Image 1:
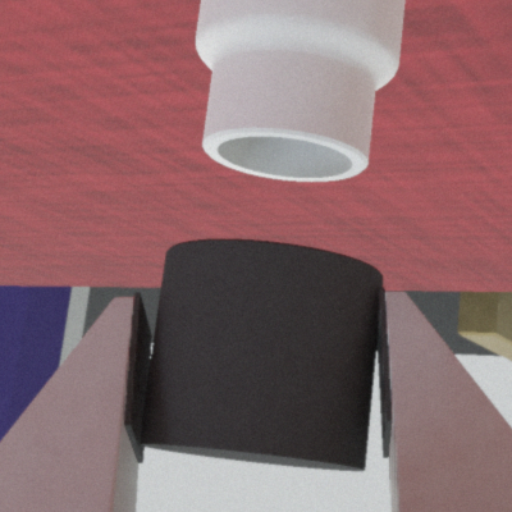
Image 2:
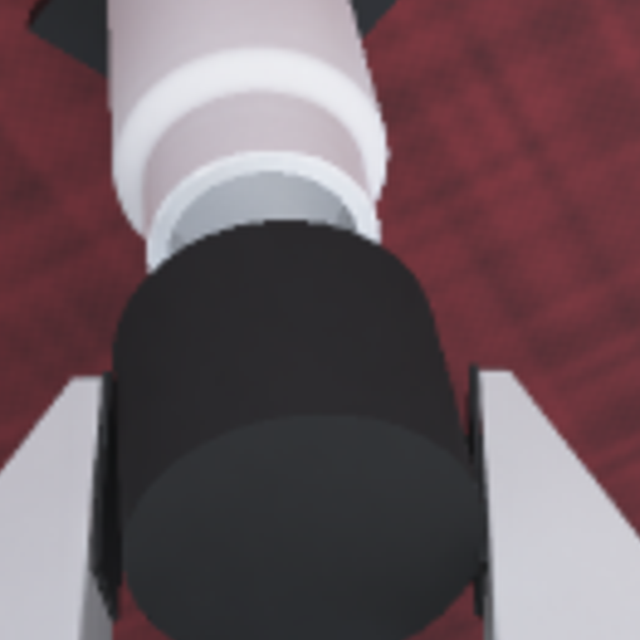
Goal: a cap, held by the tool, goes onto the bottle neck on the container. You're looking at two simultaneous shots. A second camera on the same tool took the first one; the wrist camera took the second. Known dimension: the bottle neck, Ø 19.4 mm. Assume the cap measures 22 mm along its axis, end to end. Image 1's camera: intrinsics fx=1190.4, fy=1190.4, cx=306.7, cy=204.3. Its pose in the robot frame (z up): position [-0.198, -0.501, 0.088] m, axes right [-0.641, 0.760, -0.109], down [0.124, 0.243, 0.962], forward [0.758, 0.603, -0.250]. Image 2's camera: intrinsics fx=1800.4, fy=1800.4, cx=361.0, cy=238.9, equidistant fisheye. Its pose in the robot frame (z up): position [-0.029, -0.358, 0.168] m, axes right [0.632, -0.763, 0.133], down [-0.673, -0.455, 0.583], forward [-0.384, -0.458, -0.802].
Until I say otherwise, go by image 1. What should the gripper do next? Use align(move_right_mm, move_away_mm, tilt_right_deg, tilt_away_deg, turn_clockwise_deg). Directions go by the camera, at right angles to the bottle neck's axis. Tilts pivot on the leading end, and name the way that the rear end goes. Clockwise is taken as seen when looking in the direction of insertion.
align(-0.3, 0.0, 0, 0, 0)
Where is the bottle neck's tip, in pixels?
[284, 158]
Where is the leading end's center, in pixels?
[275, 264]
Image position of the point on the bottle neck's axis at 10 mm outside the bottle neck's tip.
[274, 241]
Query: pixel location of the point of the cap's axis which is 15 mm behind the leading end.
[259, 396]
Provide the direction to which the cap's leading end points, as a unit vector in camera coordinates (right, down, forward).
[0.11, -0.96, 0.25]
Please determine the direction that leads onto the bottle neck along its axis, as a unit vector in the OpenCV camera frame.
[0.11, -0.96, 0.25]
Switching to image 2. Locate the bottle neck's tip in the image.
[264, 251]
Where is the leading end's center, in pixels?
[274, 349]
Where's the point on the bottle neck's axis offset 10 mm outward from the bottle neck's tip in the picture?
[275, 327]
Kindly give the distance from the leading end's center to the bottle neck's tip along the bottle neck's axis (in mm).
12.8 mm
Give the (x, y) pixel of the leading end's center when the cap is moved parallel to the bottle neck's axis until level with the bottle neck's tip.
[260, 252]
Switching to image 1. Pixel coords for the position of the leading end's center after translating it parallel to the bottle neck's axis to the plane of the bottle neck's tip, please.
[287, 158]
